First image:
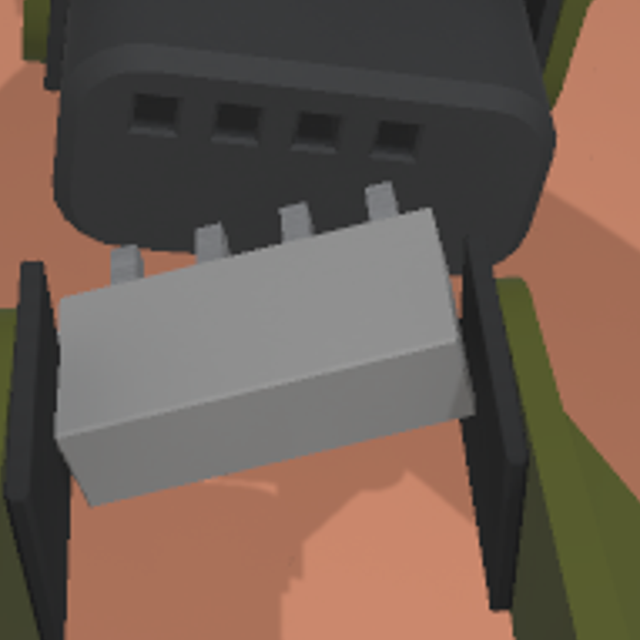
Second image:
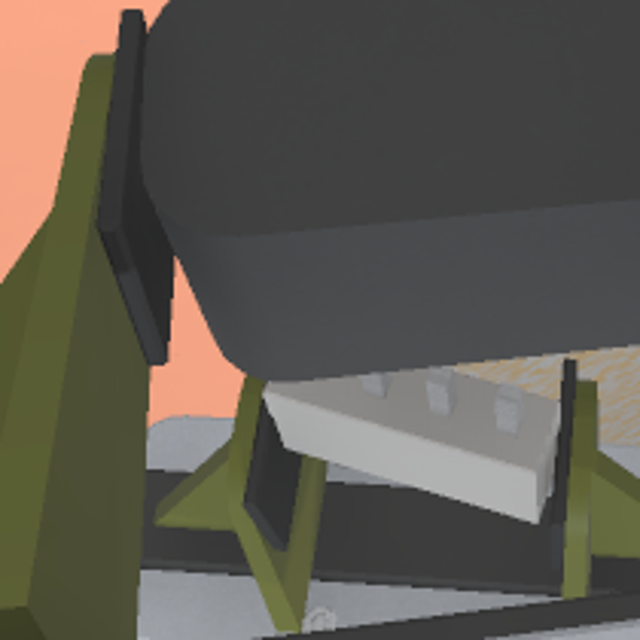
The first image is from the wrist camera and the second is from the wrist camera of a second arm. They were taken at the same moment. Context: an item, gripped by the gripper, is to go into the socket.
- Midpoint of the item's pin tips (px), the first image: [254, 225]
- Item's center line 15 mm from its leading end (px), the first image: [262, 334]

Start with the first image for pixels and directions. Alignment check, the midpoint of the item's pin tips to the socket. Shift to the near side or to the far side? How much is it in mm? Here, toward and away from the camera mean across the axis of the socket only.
0 mm
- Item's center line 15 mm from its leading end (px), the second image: [415, 417]

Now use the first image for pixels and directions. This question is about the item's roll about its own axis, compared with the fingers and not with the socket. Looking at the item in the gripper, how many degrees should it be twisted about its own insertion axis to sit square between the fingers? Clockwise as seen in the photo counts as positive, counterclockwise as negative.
13°
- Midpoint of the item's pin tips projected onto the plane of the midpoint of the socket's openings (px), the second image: [396, 311]
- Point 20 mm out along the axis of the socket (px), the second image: [432, 378]
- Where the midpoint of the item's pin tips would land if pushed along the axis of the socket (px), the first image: [250, 125]
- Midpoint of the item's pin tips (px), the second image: [405, 364]
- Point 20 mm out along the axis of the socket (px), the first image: [286, 266]
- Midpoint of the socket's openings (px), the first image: [278, 128]

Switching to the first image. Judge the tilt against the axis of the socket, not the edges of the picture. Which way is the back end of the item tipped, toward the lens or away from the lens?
Toward the lens

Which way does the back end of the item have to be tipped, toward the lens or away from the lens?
Away from the lens
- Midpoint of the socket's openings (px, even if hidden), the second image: [423, 309]

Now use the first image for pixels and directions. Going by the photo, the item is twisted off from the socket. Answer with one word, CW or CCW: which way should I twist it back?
CW

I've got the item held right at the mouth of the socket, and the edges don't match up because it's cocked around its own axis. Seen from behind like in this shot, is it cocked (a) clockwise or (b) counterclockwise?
b

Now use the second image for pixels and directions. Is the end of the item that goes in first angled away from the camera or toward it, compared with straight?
away
